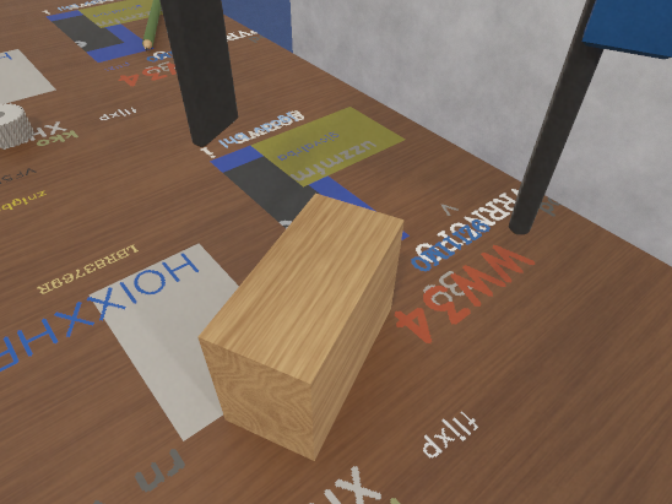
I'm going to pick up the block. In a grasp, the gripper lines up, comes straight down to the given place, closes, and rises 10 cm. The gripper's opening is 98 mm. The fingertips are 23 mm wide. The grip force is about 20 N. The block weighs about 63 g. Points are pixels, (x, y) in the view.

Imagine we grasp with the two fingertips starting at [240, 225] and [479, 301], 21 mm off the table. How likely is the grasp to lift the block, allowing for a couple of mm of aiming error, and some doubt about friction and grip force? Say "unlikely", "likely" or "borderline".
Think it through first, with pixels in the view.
Way in: clear.
The fingers overlap it by 25 mm from their tips.
Width at the pads: 32 mm
Once gripped, the pads press on it head-on.
Weight: about 63 g
Center of mass: [315, 319], 31 mm horizontally from the middle of where it's gripped
The pads can hold that.
Answer: likely
